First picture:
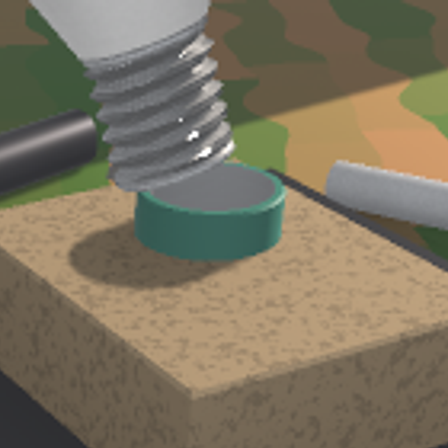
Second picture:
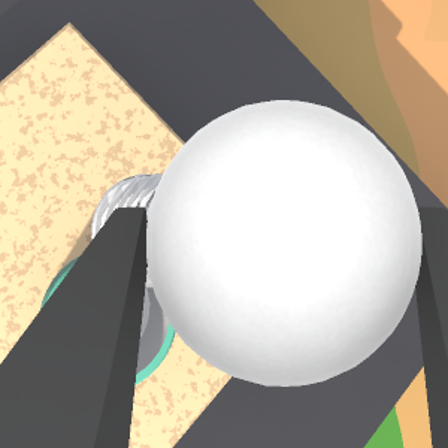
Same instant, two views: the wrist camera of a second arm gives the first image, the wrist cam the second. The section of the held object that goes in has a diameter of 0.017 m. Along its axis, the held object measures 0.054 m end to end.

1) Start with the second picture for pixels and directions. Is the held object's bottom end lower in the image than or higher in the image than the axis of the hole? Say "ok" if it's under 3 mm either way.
Higher

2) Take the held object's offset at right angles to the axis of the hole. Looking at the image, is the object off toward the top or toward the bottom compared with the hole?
It's off toward the top of the image.

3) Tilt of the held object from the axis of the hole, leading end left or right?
Left

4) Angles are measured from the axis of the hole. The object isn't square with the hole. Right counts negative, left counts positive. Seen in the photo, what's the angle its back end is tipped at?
-19°

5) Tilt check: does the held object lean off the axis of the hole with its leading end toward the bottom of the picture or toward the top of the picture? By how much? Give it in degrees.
Up, 1°
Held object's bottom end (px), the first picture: (175, 168)
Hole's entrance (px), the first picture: (210, 186)
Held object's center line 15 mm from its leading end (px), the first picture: (146, 50)
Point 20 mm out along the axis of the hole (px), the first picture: (223, 34)
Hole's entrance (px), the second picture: (111, 320)
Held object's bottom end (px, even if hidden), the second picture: (138, 228)
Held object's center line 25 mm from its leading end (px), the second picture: (227, 234)
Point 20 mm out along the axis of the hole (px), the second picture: (132, 336)
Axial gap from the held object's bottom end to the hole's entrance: 7 mm
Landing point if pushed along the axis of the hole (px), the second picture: (130, 228)
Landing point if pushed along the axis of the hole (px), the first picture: (171, 221)

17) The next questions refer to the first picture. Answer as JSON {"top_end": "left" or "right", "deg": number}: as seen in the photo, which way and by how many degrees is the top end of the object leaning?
{"top_end": "left", "deg": 18}
